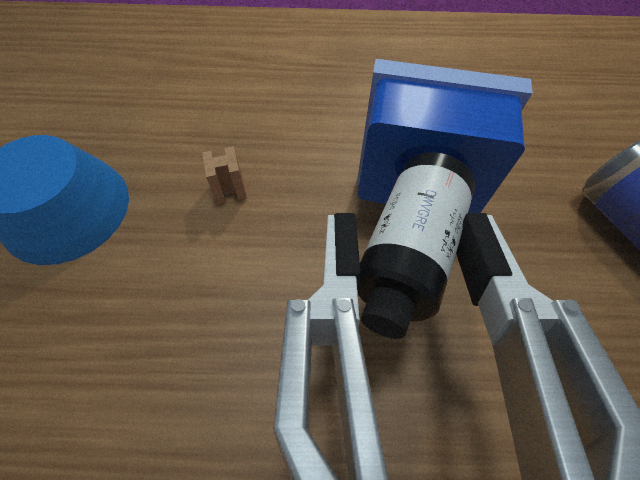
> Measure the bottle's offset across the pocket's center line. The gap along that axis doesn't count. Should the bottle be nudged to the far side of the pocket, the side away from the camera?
Yes

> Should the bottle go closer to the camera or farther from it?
Farther

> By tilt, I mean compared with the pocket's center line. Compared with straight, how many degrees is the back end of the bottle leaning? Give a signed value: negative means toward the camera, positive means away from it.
-8°

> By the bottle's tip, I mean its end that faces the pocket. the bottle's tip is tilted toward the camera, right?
no

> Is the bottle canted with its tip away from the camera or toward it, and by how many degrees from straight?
Tip away from the camera, 8°

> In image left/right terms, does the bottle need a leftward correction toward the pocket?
Yes

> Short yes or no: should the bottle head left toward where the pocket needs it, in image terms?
Yes

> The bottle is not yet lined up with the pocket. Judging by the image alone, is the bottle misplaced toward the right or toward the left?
Toward the right

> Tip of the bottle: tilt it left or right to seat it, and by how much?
Left by 12°
